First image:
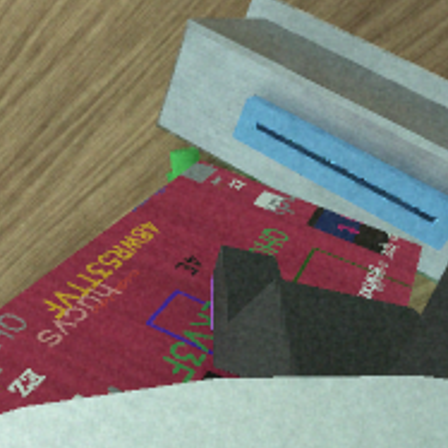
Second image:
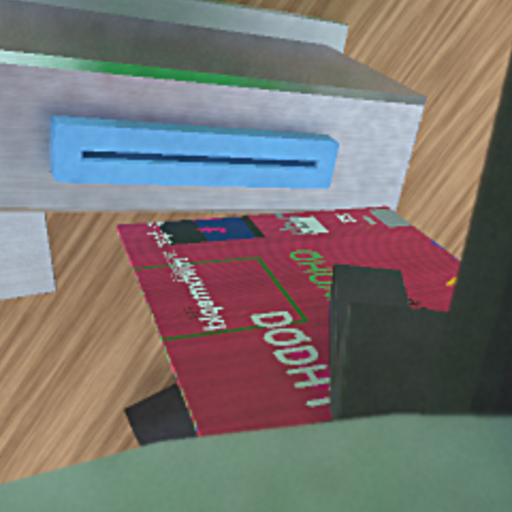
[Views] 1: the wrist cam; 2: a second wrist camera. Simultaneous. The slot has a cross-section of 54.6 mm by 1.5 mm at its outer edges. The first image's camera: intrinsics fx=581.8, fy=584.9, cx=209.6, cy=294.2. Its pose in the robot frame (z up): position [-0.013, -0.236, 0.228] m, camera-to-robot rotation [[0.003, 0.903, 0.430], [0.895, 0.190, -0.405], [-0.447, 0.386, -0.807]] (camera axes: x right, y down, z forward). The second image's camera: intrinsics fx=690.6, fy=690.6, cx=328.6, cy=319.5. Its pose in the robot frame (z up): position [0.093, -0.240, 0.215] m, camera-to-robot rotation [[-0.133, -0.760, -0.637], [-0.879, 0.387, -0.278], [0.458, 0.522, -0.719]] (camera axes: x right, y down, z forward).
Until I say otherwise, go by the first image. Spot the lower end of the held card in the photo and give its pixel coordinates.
(306, 202)
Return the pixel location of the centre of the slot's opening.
(341, 172)
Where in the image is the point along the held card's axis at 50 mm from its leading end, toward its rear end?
(224, 314)
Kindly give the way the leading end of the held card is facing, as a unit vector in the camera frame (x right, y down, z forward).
[0.39, -0.48, 0.79]
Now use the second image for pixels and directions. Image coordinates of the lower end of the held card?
(261, 216)
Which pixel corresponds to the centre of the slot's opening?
(209, 160)
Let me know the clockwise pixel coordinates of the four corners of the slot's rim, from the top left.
(86, 151), (313, 162), (312, 168), (86, 158)
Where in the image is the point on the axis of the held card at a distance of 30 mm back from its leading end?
(321, 283)
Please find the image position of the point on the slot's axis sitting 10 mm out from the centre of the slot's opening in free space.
(225, 177)
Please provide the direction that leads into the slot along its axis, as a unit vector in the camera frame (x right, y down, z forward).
[-0.46, -0.52, 0.72]
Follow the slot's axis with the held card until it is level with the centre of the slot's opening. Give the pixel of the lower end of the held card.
(208, 159)
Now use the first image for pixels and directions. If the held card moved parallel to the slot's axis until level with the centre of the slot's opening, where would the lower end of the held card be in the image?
(341, 173)
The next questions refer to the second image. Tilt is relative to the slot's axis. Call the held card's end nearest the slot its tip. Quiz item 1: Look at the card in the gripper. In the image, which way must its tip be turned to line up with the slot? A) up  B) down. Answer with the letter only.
A
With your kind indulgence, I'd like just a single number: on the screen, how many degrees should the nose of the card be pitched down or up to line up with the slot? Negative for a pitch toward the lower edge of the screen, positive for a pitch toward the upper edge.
+5°
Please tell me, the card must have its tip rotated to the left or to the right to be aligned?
To the left.
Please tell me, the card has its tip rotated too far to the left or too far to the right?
Too far to the right.
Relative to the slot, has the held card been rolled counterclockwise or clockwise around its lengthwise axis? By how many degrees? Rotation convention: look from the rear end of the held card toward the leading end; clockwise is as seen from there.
Counterclockwise, 6°
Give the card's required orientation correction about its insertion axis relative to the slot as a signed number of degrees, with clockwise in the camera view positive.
6°
